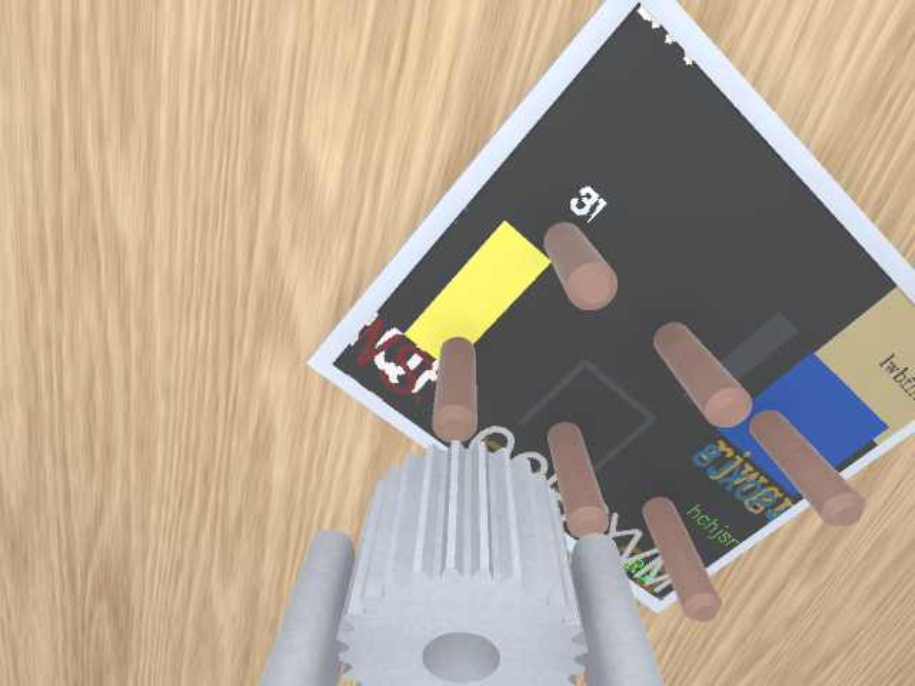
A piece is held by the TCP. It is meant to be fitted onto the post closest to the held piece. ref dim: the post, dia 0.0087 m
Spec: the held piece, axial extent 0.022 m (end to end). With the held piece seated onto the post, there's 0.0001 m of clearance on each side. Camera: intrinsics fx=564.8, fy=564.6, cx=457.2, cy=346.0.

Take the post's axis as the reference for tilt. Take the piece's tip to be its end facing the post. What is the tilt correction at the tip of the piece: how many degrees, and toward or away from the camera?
2° away from the camera
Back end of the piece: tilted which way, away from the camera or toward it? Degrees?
Away from the camera, 2°
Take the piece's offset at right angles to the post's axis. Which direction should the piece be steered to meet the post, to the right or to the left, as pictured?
It should be steered to the left.
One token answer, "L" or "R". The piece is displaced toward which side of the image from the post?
R
